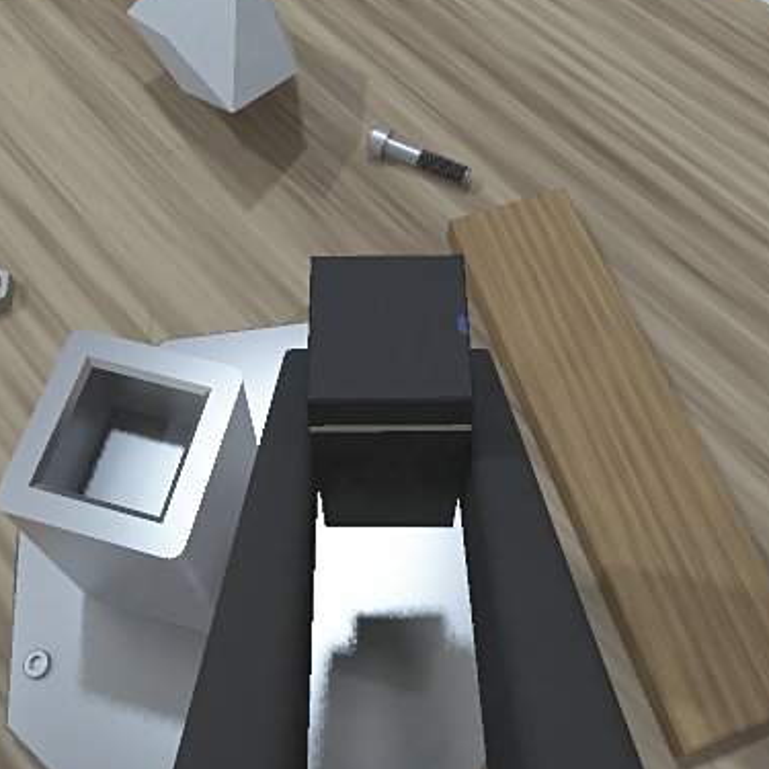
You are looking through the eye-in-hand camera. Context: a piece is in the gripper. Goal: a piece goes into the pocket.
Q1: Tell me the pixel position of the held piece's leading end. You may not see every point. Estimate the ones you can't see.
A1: (387, 464)
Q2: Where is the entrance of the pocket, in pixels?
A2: (122, 435)
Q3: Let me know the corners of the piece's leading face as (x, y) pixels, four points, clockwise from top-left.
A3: (327, 406), (445, 405), (452, 528), (325, 529)
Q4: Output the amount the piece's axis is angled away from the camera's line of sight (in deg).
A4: 20°
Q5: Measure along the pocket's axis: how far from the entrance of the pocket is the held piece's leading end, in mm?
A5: 2.5 mm
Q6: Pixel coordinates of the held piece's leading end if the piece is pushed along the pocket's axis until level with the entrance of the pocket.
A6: (387, 470)
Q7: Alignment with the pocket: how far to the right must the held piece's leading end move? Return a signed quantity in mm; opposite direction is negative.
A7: -33.7
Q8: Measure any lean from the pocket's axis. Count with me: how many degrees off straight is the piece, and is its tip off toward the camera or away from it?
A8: 2 degrees, toward the camera.
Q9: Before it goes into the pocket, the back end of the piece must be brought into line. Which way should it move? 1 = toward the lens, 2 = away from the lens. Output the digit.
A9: 1
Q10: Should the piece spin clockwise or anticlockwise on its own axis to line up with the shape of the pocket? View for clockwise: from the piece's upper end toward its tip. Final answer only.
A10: Clockwise
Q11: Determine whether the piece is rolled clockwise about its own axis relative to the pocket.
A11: No
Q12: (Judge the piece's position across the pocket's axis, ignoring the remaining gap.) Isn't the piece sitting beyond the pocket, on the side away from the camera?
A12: No
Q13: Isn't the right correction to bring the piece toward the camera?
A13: No
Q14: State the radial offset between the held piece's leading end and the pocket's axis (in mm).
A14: 37.1 mm
